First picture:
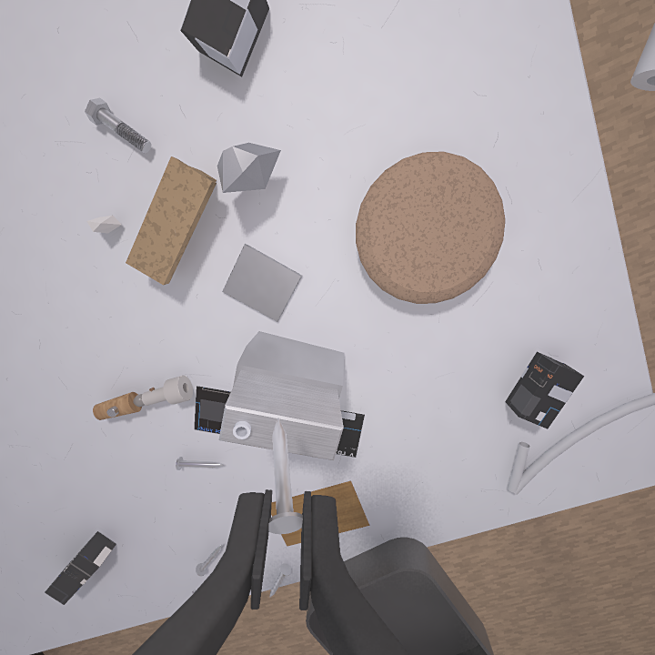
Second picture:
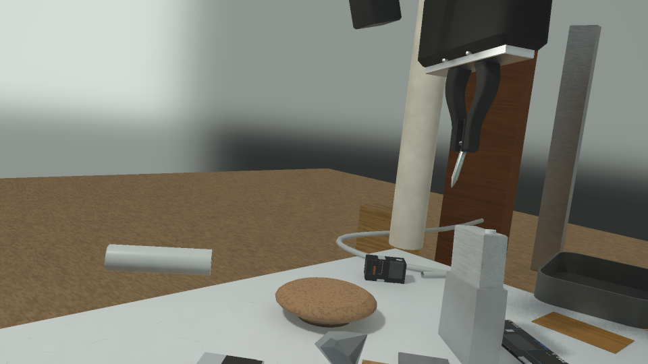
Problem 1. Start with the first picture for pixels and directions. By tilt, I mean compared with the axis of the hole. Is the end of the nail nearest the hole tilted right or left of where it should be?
left
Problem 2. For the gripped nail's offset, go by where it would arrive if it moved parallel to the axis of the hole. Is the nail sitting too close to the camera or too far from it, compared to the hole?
Too close
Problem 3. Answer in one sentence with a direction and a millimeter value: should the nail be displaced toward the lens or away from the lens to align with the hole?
It should be displaced 28 mm away from the lens.
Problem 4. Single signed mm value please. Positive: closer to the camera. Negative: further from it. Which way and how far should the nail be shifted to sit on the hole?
-28
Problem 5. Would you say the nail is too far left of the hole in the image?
No
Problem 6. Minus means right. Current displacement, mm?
-12 mm
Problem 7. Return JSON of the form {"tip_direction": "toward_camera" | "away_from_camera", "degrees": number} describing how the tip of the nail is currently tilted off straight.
{"tip_direction": "toward_camera", "degrees": 18}
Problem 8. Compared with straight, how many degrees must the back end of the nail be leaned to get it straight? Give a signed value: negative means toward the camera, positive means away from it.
-18°
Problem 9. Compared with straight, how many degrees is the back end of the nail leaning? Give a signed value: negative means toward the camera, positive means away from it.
+18°
